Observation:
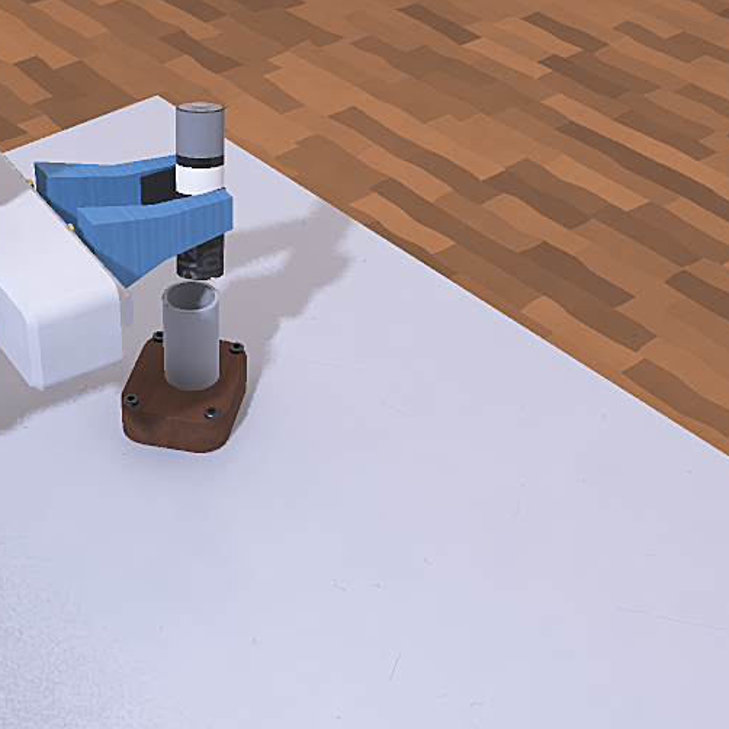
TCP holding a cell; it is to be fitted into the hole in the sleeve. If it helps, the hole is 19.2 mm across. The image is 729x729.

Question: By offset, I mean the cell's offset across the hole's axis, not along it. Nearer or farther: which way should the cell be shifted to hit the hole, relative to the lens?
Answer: Farther
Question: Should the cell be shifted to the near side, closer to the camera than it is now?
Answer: No
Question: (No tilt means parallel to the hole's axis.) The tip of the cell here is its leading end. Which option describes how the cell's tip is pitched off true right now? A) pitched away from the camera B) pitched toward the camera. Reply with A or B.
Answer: B
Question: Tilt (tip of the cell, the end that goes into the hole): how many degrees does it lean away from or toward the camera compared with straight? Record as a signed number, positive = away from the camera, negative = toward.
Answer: -18°
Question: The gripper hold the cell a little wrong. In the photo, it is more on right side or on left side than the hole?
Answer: Right side
